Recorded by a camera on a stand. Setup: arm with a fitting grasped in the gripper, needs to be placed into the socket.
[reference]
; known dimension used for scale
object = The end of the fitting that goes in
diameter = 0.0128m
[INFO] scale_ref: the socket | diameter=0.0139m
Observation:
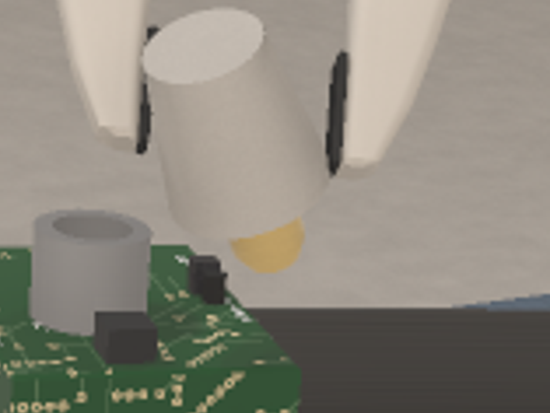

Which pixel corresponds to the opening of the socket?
(92, 227)
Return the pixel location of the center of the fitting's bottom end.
(273, 256)
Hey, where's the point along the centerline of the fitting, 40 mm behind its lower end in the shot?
(208, 62)
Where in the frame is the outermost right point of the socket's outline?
(133, 230)
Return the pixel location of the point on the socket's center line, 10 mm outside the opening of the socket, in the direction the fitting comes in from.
(95, 171)
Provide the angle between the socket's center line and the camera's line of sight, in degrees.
72 degrees
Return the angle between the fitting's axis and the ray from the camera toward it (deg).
54 degrees
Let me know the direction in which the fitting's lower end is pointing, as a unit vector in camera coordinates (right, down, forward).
[0.20, 0.69, 0.70]
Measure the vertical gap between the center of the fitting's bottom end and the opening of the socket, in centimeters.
0.2 cm
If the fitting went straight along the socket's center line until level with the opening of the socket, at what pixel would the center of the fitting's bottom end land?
(272, 268)
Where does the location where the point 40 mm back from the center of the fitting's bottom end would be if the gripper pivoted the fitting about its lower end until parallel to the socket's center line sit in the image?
(293, 22)
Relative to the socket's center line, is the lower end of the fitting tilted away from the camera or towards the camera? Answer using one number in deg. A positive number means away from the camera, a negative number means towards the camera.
20
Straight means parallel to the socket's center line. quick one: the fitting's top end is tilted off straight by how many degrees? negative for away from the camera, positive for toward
+20°
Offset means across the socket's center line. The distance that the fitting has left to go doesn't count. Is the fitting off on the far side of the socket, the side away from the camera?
No
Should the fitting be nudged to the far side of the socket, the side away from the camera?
Yes
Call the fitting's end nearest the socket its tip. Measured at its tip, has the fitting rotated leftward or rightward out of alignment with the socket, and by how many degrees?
Rightward, 19°
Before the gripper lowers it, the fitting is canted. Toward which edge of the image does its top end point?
Left
